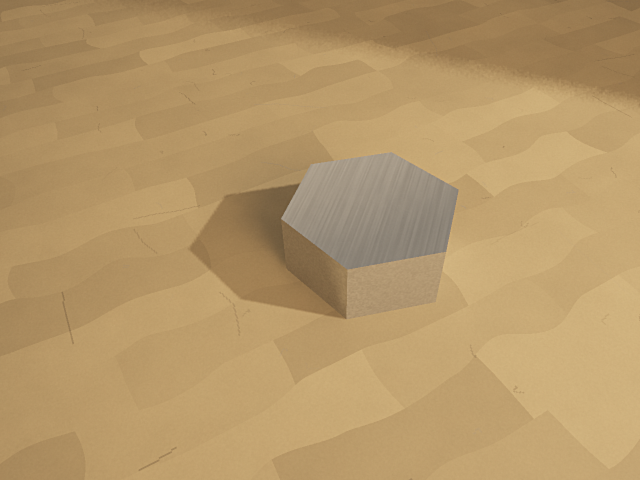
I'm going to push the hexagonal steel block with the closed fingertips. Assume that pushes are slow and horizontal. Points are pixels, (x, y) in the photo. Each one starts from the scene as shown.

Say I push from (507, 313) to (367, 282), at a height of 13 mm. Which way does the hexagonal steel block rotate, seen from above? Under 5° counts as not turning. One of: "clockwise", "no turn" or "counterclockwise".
clockwise

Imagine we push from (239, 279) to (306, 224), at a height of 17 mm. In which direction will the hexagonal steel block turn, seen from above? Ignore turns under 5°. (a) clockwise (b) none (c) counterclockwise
a
